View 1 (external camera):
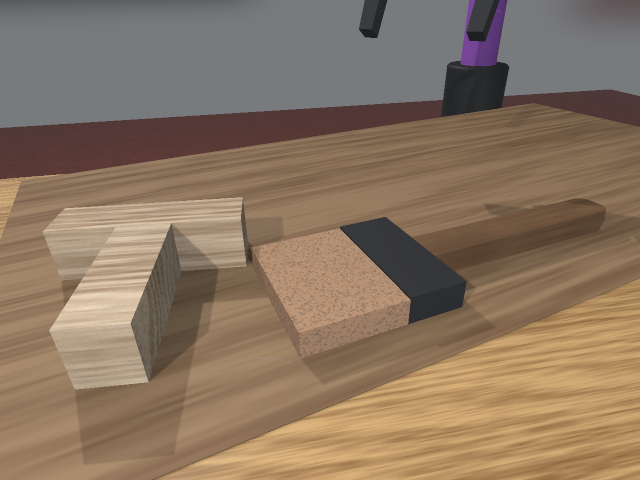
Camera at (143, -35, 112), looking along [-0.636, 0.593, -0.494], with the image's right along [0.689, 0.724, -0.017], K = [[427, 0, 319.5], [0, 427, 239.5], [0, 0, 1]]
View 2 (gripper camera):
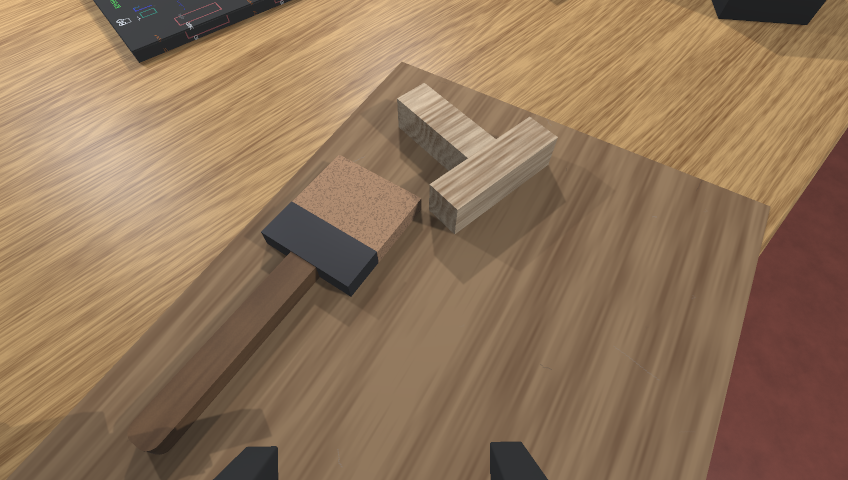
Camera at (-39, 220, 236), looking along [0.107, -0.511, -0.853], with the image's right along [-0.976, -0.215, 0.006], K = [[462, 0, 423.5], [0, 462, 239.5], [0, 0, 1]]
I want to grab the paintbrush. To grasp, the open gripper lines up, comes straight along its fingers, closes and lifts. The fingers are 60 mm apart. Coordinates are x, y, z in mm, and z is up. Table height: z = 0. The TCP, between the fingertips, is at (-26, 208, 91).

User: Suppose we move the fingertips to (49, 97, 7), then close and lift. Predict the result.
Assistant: A finger hits the paintbrush on the way in.

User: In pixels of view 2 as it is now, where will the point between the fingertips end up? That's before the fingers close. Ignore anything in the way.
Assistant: (318, 240)

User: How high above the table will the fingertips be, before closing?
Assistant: 7 mm
